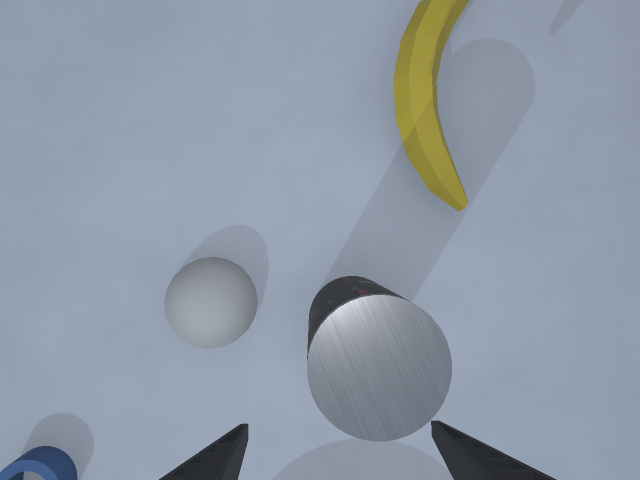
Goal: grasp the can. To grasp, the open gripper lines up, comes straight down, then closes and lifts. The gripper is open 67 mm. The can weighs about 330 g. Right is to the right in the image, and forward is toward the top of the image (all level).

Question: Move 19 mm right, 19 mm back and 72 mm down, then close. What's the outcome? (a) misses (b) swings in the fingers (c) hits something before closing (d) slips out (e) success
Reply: d

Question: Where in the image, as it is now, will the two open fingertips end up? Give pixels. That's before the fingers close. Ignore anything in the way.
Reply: (304, 404) and (426, 402)

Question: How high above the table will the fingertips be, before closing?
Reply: 83 mm

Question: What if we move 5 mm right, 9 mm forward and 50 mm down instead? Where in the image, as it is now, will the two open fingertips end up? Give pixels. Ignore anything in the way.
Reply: (275, 364) and (410, 362)

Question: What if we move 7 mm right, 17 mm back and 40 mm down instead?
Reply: (278, 428) and (420, 425)
